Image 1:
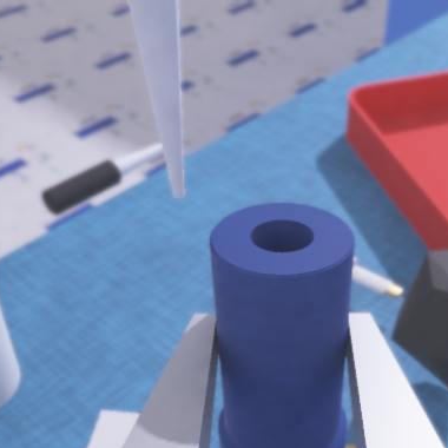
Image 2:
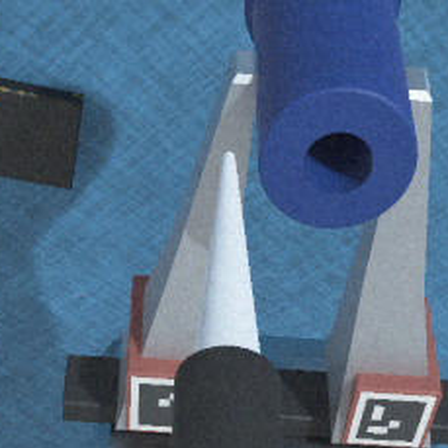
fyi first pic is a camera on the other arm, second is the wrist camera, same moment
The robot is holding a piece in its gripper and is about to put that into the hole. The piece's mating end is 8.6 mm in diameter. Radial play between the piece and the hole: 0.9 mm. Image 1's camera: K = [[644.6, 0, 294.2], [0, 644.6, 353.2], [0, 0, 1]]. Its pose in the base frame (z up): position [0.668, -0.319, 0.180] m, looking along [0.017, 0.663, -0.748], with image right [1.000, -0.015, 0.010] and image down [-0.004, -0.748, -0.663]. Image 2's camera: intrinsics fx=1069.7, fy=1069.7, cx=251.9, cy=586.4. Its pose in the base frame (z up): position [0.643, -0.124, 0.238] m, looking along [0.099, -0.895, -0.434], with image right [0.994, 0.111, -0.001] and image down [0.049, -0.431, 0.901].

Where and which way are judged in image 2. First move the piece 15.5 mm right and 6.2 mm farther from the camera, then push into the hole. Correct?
Not yet. Swing the piece's tail end 2.3° closer to the camera, pivoting on its tip. Then make that move, and guide it straight in.
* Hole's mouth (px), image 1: (282, 235)
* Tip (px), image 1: (178, 195)
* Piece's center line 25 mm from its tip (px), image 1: (156, 25)
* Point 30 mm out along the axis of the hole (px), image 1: (281, 33)
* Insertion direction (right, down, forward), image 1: [-0.01, 0.76, 0.65]
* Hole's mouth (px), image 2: (338, 164)
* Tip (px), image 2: (228, 157)
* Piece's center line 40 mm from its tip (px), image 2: (227, 372)
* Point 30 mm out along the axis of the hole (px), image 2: (352, 304)
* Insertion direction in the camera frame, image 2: [-0.02, -0.83, 0.55]
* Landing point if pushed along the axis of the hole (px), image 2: (228, 134)
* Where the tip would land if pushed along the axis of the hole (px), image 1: (182, 225)
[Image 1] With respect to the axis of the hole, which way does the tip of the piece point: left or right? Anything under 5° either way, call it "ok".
ok
